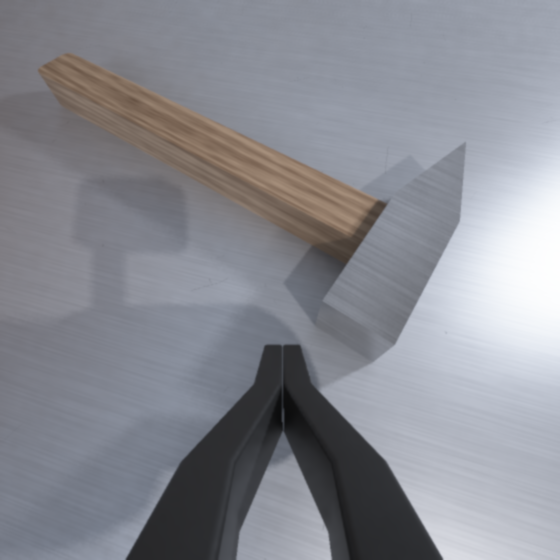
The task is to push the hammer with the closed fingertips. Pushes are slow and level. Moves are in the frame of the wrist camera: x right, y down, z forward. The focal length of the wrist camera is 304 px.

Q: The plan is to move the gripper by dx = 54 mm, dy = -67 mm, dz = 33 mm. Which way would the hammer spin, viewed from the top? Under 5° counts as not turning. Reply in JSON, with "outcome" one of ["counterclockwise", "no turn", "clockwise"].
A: {"outcome": "counterclockwise"}
